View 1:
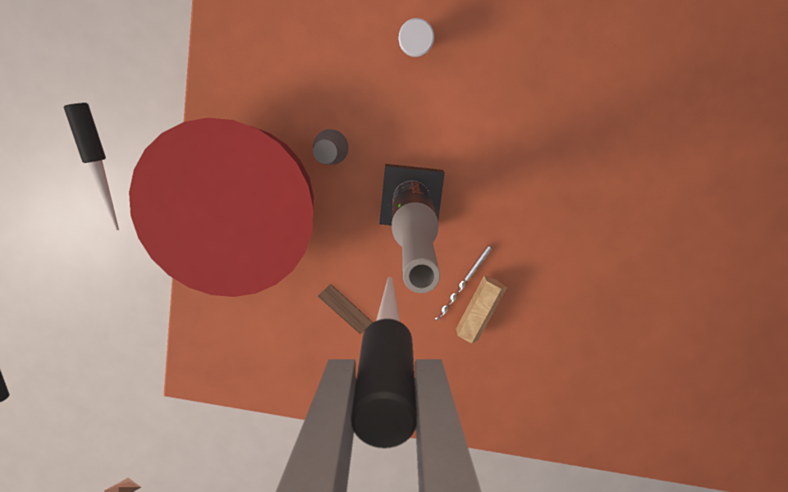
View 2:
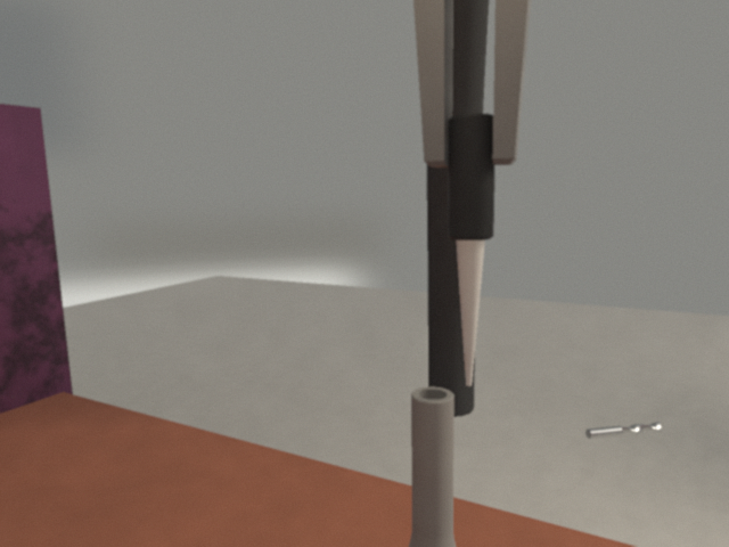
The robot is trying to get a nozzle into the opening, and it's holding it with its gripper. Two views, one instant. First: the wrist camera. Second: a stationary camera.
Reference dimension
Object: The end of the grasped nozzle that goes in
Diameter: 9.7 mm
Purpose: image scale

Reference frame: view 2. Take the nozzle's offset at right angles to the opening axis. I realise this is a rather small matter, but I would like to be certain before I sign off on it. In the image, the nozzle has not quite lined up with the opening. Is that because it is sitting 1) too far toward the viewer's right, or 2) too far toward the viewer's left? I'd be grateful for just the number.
1

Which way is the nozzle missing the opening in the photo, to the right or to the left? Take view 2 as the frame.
It's missing it to the right.

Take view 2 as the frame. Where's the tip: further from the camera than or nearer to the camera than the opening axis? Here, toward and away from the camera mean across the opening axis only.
nearer

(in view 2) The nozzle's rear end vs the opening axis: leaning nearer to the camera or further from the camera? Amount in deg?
0 degrees
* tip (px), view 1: (389, 279)
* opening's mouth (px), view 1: (421, 276)
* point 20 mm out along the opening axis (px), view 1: (424, 294)
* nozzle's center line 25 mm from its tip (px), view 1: (388, 304)
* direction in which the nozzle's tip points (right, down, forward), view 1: [0.00, -0.29, 0.96]
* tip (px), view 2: (468, 385)
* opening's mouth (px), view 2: (432, 394)
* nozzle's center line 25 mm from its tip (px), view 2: (469, 316)
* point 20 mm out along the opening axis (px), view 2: (432, 341)
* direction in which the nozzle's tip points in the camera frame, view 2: [0.02, 0.99, 0.16]
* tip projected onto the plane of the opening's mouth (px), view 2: (468, 398)
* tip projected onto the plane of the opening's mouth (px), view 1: (390, 274)

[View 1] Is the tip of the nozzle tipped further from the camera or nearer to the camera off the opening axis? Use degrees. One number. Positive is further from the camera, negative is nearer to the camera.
0

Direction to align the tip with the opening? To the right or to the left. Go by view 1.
right
